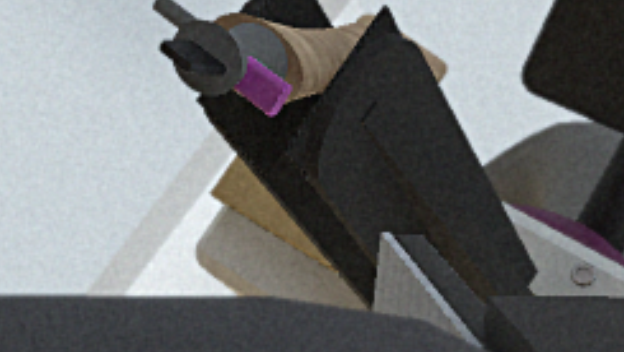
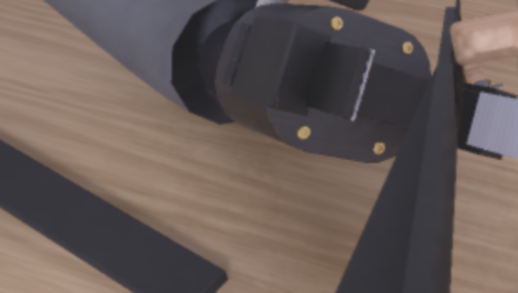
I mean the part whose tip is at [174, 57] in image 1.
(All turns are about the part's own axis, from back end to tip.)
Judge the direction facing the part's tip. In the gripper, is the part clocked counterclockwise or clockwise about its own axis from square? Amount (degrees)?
9° clockwise
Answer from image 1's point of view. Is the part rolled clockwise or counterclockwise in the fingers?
clockwise
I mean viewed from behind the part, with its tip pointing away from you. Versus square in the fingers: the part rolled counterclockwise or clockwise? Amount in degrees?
9° counterclockwise
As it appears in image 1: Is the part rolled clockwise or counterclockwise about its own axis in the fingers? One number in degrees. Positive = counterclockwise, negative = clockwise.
-9
